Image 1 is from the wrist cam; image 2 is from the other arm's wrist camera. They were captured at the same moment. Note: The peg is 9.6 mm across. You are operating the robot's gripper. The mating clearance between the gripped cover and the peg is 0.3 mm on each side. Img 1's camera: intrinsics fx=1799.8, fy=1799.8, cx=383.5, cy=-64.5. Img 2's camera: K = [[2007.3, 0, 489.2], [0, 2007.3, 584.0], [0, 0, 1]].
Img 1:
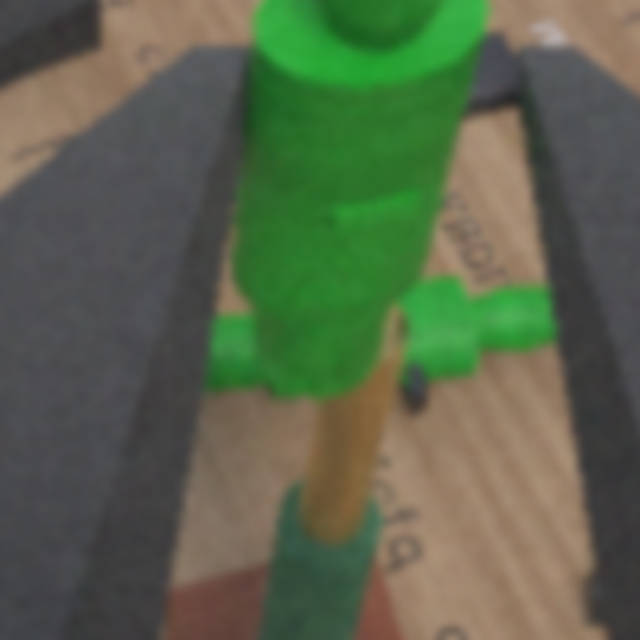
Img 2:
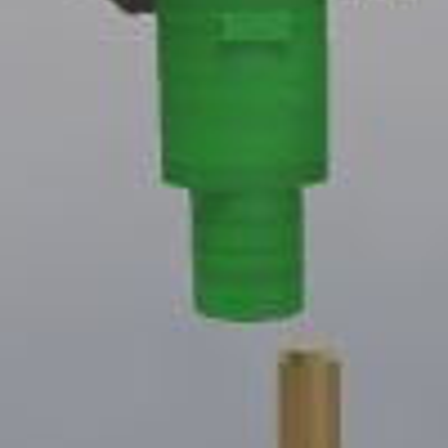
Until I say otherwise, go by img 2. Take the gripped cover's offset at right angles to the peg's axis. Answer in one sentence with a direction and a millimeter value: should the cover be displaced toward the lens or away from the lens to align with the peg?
It should be displaced 6.2 mm away from the lens.
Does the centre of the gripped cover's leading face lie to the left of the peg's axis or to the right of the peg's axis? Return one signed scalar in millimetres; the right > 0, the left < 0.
-8.1
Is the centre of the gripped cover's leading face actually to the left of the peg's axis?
yes
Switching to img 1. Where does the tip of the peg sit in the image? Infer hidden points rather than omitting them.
[371, 320]
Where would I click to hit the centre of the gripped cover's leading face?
[316, 340]
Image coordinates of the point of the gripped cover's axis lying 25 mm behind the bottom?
[336, 224]
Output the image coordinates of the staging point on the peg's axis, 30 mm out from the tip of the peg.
[400, 183]
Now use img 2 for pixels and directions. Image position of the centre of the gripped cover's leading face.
[249, 308]
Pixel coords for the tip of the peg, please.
[307, 345]
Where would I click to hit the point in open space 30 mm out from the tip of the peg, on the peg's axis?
[304, 135]
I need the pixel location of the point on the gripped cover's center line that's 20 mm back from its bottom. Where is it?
[245, 164]
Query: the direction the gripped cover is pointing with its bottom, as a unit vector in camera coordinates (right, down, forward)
[-0.02, 0.92, 0.38]
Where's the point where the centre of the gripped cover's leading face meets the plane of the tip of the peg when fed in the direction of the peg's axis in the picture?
[250, 357]
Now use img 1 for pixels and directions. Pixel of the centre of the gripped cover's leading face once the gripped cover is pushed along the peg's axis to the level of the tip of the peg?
[312, 369]
